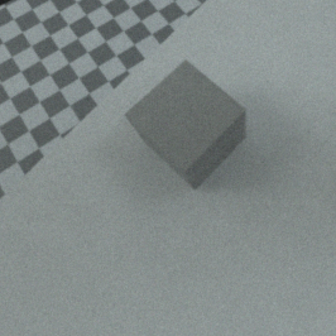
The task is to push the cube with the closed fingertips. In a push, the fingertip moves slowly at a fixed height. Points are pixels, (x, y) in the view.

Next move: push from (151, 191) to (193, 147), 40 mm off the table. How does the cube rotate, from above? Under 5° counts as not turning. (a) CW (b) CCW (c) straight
b
